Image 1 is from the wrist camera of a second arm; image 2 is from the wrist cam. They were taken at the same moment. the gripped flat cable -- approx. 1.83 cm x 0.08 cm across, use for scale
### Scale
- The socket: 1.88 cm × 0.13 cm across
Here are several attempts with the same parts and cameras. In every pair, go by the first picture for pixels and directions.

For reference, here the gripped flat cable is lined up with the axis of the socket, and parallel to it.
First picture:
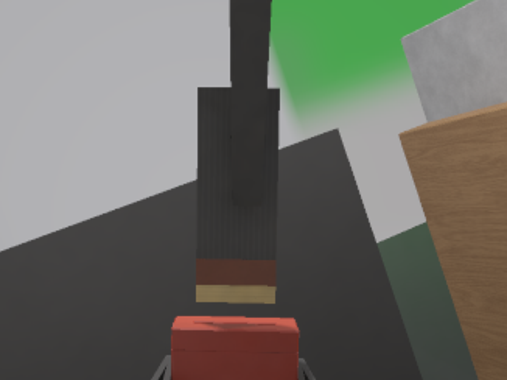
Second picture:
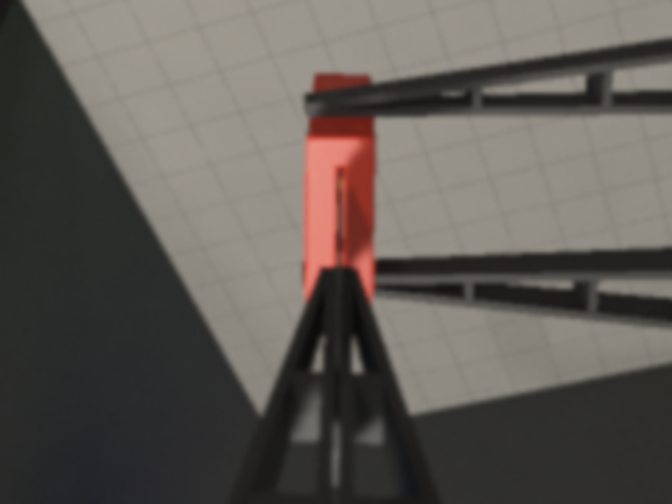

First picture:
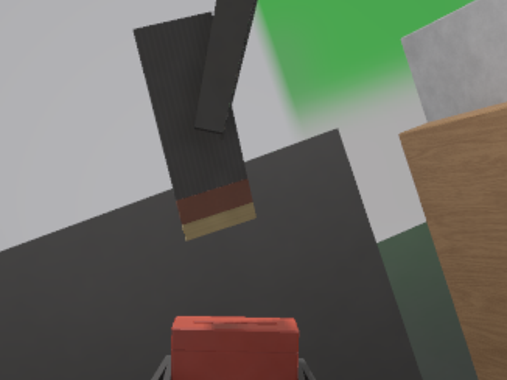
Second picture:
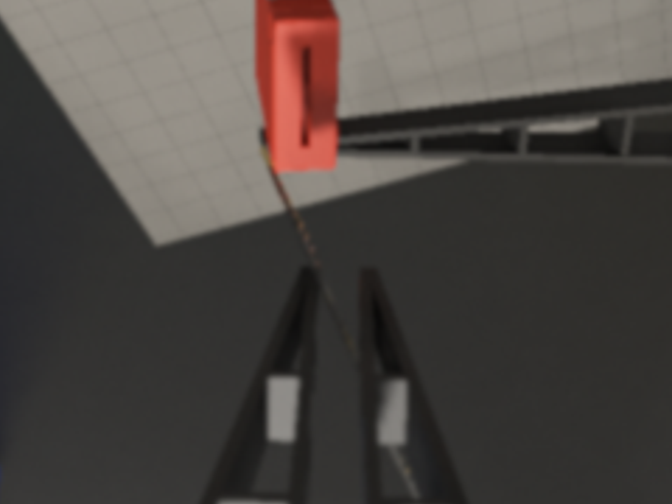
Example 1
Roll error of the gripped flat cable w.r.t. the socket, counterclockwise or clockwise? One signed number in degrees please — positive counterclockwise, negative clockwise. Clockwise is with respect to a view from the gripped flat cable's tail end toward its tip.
21

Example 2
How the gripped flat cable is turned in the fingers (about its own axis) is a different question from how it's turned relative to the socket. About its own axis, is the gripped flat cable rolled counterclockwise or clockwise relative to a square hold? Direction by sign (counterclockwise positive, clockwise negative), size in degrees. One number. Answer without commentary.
17

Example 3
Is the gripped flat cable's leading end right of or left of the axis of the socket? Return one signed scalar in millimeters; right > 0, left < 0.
-3.5
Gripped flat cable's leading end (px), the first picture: x=221, y=228
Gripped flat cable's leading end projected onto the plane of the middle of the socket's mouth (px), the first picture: x=220, y=315
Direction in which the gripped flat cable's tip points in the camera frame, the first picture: [0.22, 0.93, 0.28]
